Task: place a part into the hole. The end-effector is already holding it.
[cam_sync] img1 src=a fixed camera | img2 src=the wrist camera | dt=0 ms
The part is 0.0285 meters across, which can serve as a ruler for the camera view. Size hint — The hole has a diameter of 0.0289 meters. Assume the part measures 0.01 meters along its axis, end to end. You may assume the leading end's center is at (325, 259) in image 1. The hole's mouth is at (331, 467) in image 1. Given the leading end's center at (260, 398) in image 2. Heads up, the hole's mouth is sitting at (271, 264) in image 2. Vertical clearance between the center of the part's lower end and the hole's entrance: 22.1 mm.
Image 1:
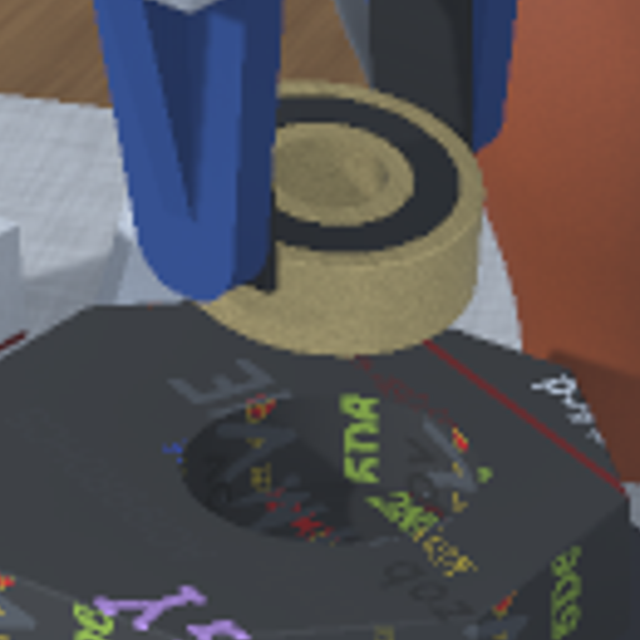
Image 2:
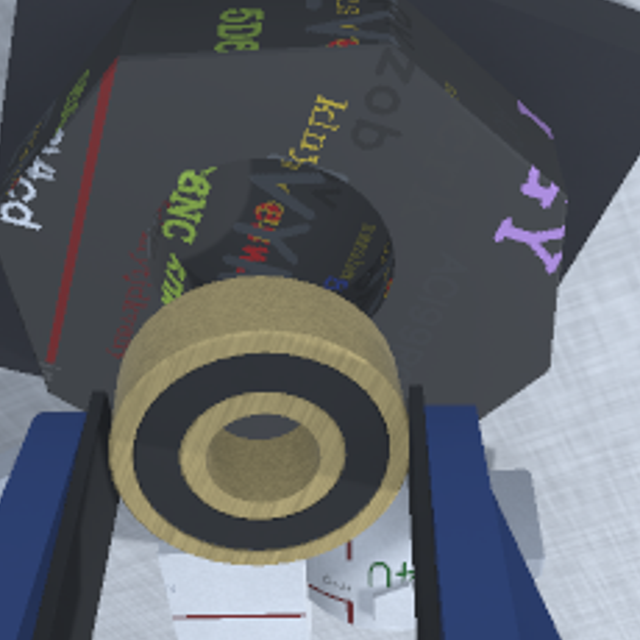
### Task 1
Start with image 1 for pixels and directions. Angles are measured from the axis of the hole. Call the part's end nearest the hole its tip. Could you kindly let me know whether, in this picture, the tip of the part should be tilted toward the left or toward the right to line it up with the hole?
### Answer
The tip should be tilted toward the right.
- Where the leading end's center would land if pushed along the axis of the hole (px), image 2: (271, 263)

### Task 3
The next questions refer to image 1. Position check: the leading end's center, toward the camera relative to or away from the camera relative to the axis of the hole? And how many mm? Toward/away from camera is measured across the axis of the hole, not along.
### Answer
Toward, 0.1 mm
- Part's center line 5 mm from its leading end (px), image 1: (327, 215)
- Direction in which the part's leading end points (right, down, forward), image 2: [-0.13, -0.58, 0.81]

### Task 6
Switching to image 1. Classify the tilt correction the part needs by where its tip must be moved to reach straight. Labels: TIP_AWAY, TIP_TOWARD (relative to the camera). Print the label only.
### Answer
TIP_TOWARD

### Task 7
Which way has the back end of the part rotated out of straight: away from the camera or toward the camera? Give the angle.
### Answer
Toward the camera, 10°
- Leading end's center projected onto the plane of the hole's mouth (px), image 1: (332, 467)
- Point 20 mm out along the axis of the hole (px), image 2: (261, 384)
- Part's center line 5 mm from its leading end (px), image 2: (261, 428)
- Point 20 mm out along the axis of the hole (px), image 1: (324, 280)

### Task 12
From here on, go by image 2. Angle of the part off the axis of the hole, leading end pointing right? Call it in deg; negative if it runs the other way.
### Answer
-4

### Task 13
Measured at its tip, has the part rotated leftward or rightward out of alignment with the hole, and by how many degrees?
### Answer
Leftward, 4°

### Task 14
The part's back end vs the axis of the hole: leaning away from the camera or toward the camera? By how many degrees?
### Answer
Toward, 10°
